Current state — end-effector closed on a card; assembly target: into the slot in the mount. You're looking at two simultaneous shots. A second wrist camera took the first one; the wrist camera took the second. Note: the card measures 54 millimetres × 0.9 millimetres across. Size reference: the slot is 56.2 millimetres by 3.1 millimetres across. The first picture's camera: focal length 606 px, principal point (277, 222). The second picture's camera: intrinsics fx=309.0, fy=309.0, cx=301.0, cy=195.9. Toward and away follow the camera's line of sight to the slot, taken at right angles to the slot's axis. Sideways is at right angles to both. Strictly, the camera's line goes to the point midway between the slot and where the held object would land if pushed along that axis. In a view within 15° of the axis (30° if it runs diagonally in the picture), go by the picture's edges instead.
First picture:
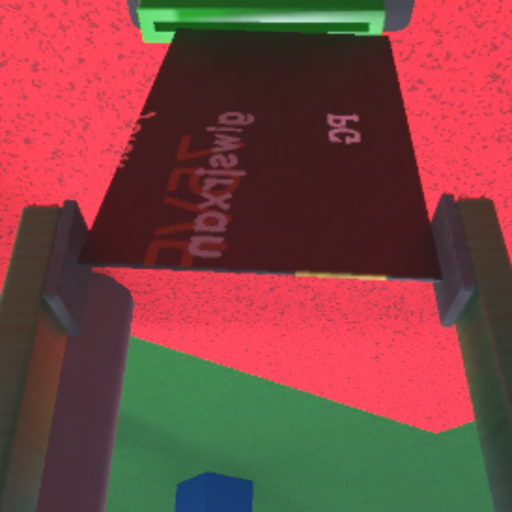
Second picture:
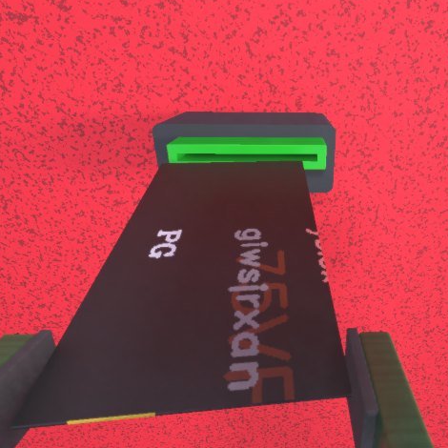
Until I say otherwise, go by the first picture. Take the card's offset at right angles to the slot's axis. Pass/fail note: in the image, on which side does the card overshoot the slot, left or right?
Right

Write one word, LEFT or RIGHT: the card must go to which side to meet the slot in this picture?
LEFT

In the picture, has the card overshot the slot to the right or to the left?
It has overshot to the right.

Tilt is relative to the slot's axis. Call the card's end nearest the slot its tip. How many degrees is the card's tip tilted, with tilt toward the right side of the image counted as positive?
3°

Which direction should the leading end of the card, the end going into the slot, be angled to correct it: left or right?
left

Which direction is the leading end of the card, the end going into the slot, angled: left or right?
right

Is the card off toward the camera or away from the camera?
toward the camera

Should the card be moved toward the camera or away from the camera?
away from the camera

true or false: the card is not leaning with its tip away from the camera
false

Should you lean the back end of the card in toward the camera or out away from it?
away
